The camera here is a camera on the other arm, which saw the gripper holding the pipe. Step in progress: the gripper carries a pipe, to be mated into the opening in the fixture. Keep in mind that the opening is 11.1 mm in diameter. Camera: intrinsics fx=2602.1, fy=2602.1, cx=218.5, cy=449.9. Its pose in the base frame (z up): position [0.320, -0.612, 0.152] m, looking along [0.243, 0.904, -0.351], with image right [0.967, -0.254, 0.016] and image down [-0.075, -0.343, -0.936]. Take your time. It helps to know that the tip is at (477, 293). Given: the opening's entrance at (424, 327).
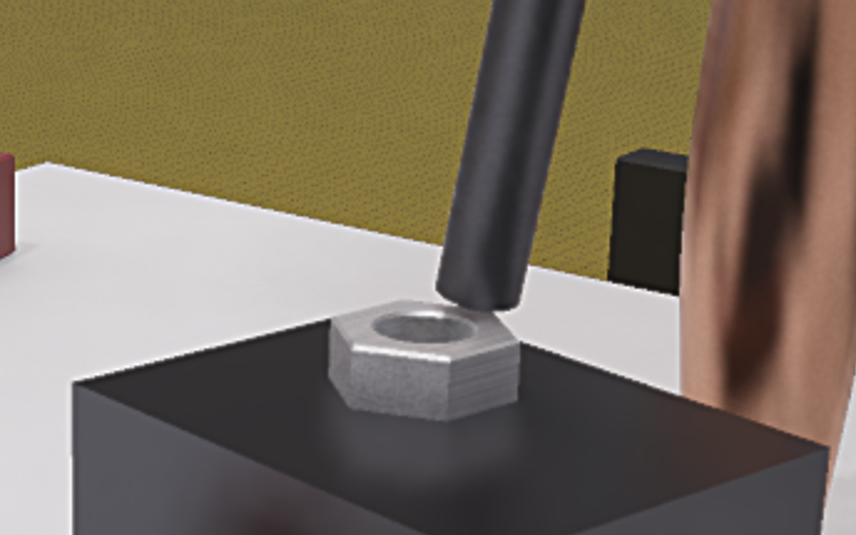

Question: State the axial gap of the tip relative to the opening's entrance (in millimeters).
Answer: 2.1 mm

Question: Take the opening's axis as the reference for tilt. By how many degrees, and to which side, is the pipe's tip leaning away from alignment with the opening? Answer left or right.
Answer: 8.1 degrees, left

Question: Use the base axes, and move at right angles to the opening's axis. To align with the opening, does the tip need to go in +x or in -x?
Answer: -x

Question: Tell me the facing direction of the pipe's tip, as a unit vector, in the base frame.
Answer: [-0.09, 0.16, -0.98]

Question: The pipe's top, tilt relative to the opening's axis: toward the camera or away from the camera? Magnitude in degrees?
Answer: toward, 6.9 deg

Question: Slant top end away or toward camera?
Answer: away

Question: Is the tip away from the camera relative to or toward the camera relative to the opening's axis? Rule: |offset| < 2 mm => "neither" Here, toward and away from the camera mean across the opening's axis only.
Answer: away

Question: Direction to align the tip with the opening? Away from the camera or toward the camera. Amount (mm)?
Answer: toward, 6.7 mm

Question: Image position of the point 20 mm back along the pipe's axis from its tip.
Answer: (512, 128)

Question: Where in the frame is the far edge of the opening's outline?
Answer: (425, 312)

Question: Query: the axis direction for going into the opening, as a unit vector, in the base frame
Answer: [0.00, 0.00, -1.00]

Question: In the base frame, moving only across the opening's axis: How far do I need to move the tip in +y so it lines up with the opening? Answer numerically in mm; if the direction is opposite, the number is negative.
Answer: -4.3

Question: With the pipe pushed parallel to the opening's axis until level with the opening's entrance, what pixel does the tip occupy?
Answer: (476, 311)

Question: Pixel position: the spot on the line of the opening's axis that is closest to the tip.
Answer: (425, 308)

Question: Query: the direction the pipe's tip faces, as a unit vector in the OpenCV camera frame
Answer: [-0.14, 0.87, 0.47]

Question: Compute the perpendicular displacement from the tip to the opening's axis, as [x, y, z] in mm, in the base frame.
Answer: [-7.7, -4.3, 0.0]
